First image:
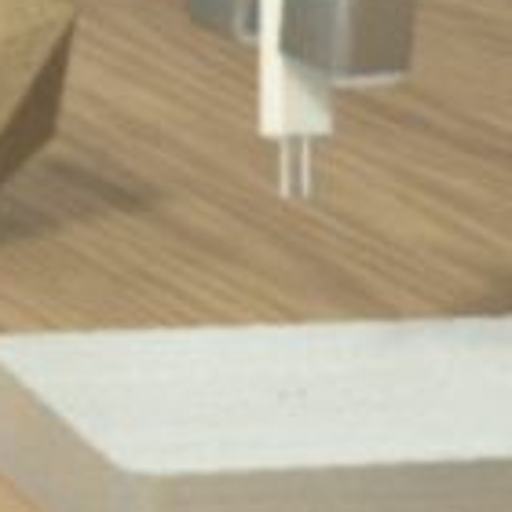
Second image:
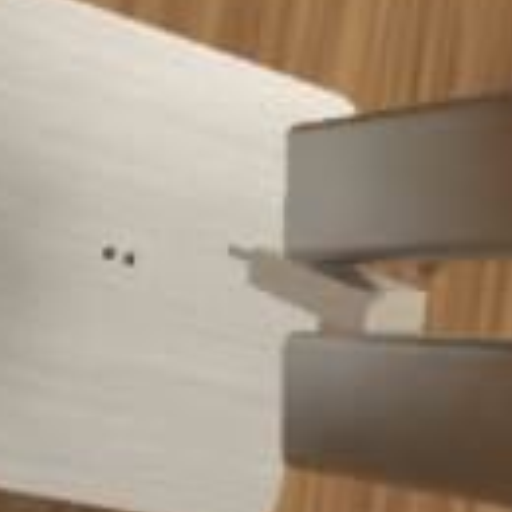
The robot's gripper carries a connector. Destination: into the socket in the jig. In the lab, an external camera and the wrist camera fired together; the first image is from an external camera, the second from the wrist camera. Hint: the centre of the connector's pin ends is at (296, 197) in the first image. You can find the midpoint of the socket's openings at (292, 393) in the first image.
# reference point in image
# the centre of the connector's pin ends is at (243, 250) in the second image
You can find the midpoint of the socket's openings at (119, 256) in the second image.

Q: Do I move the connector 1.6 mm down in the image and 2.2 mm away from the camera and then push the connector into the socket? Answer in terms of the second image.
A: Not yet. That move goes the wrong way. Swing the connector's back end 10° up in the image, pivoting on its tip. Turn it 12° clockwise, as seen from its back end. Move the connector 1.6 mm down in the image and 2.2 mm toward the camera. Then guide it straight in.
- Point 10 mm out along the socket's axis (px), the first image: (298, 300)
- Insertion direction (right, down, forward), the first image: [-0.05, 0.97, 0.25]
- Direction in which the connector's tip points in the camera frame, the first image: [0.01, 1.00, 0.10]
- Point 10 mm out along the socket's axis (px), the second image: (164, 260)
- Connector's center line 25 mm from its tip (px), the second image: (393, 314)
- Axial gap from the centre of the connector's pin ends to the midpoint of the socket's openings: 21.3 mm
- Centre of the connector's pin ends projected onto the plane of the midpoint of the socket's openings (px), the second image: (139, 242)
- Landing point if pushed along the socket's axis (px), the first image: (282, 399)
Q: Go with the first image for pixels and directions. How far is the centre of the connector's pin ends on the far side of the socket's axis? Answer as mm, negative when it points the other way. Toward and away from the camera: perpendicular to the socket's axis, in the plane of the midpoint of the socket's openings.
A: -2.5
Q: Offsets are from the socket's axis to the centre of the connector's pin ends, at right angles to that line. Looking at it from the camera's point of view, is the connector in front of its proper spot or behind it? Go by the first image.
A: front
